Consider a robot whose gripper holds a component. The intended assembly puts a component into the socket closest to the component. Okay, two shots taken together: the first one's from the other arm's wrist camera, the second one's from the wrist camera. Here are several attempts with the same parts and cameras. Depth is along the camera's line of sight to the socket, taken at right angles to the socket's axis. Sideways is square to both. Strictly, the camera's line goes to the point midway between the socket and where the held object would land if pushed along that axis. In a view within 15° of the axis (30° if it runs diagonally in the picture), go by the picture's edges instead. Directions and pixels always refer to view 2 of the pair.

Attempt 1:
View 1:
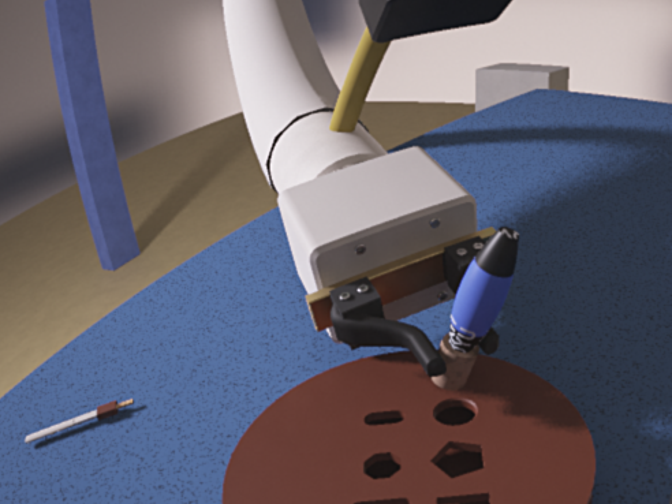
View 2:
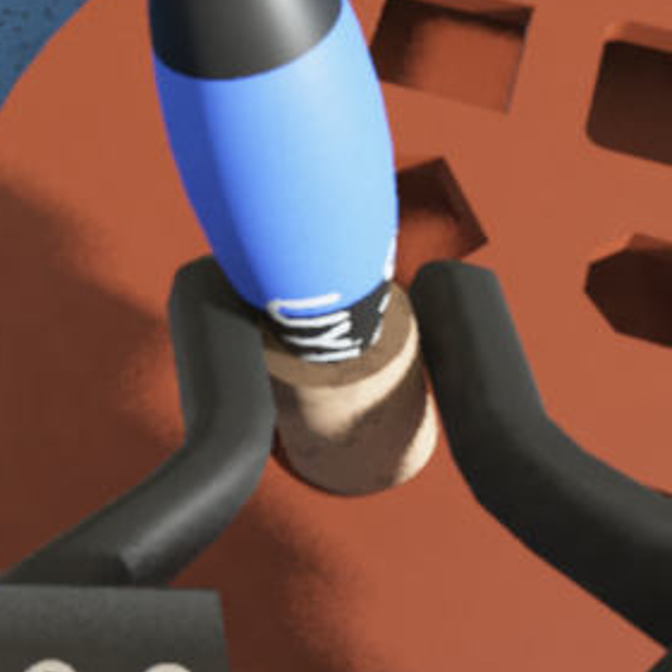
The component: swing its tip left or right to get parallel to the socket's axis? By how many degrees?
21 deg left

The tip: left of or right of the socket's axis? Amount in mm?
2.7 mm right

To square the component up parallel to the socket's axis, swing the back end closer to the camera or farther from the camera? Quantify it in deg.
5 deg closer

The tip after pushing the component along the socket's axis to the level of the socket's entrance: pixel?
(339, 477)

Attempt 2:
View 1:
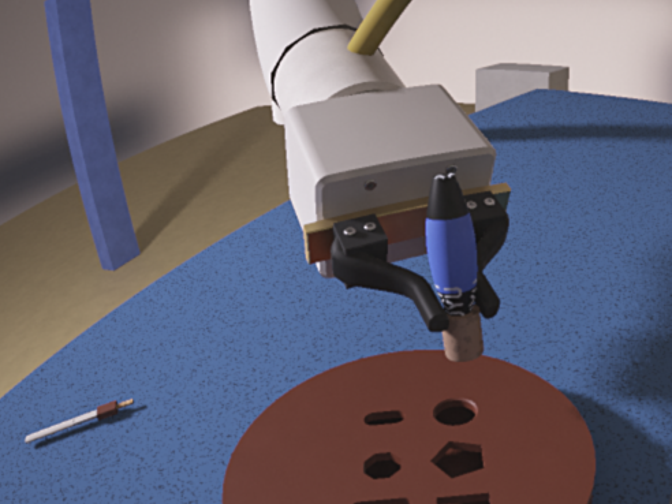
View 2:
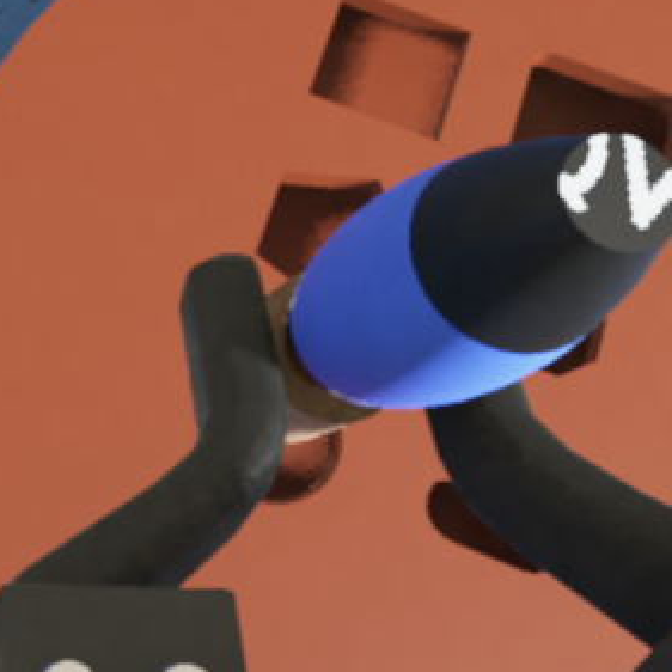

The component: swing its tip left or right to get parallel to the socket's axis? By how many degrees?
1 deg right

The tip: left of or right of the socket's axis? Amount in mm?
5.8 mm left

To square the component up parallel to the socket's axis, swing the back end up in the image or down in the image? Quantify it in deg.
6 deg up

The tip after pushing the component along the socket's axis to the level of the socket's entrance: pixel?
(223, 428)
